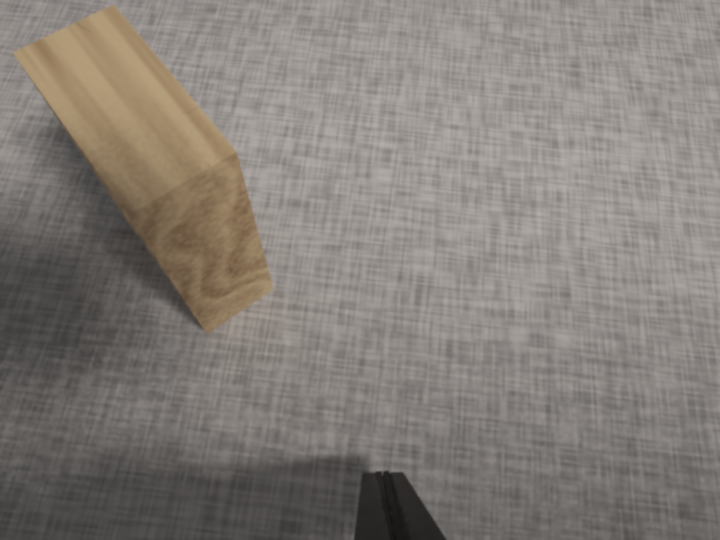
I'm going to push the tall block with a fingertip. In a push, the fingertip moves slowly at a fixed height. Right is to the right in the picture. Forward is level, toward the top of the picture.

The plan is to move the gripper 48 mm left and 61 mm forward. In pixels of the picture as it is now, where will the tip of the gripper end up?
(207, 259)

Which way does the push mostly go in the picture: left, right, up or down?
up

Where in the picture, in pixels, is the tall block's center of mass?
(167, 192)

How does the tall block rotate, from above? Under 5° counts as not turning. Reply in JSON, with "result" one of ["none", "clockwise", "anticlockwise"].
{"result": "none"}
